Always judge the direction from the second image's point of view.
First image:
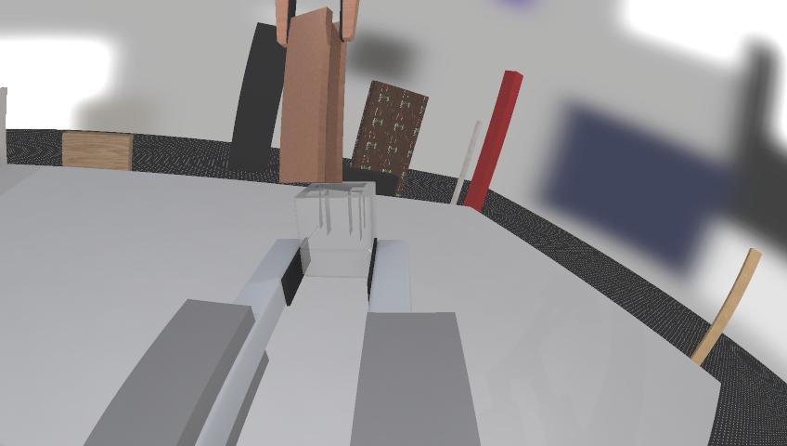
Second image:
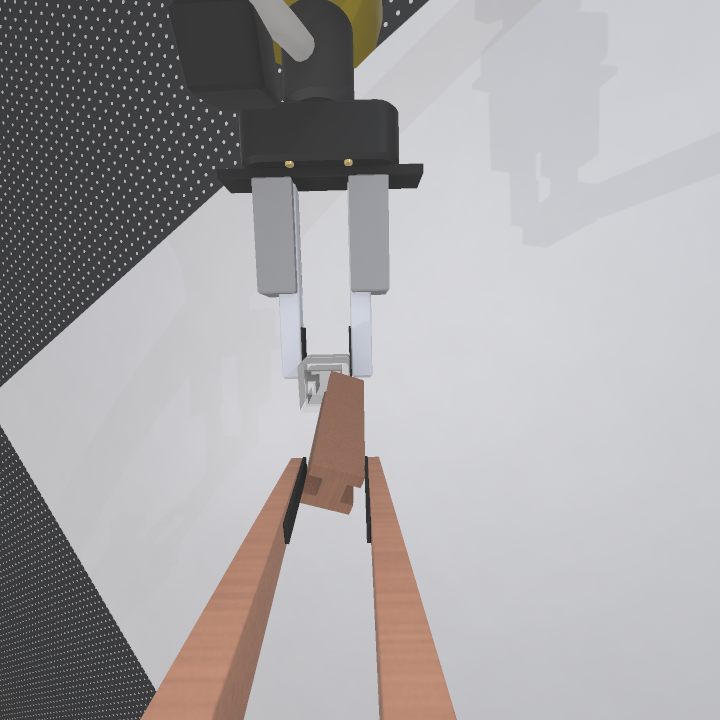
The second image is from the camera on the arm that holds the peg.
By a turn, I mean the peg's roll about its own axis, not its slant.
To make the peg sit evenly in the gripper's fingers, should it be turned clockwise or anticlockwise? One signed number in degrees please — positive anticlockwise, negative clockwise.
19
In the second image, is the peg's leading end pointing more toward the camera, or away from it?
away
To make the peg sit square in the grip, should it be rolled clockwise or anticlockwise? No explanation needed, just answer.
anticlockwise
